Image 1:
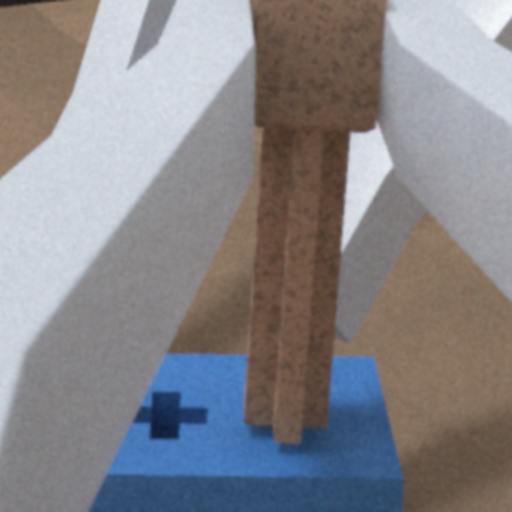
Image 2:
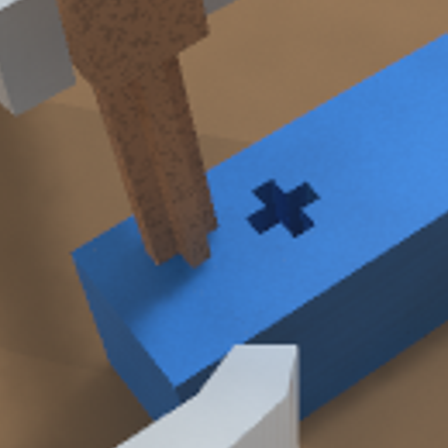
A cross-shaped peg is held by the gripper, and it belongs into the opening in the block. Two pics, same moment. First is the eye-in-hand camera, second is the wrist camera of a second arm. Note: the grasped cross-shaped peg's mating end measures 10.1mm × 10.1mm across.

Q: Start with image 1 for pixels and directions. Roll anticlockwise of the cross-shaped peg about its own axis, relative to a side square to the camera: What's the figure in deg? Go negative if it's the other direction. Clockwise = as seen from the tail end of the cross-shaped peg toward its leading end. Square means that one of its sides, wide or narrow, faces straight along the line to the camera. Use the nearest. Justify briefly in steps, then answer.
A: Across its leading end, its midline runs from (243, 418) to (325, 422)
Square to the camera, that would run from (243, 415) to (326, 424)
So it's rolled about 6° anticlockwise
=> 6
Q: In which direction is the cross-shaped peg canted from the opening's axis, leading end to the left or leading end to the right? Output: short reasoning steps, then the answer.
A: Leading end at (284, 420)
50 mm back along its center line: (313, 27)
If it were straight, that would be at (296, 26)
The difference has a component of 17.1 px to the right
At about 8.63 px/mm, that's 17.1 / 8.63 = 2.0 mm
Its tail end leans asin(2.0 / 50) = 2° that way, so its leading end points to the left
=> left
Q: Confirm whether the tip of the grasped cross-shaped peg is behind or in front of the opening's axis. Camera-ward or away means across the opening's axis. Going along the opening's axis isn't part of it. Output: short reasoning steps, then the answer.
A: Image 1: leading end at (284, 420), opening at (165, 415)
Image 2: leading end at (182, 240), opening at (283, 207)
Let g be the gap along the axis, d the offset away from image 1's camera, and s the offset to the right in image 1
s ≈ 14.8 mm
In image 1 it looks -0.5 mm out along the axis: 0.85 g + 0.52 d - 0.03 s = -0.5
In image 2 it looks -2.9 mm out along the axis: 0.62 g - 0.69 d - 0.38 s = -2.9
Solving: g = 1.5 mm, d = -2.6 mm
=> in front
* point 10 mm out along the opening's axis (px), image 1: (166, 341)
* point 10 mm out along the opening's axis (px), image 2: (278, 162)
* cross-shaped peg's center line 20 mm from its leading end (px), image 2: (156, 148)
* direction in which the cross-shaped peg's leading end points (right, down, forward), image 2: [0.05, 0.56, 0.82]
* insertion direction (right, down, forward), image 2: [0.01, 0.58, 0.81]
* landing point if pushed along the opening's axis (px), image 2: (184, 246)
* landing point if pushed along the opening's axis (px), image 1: (284, 431)
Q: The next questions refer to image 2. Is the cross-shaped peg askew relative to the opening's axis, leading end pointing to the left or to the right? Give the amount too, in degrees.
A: right, 2 degrees
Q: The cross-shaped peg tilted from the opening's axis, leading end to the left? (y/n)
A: no
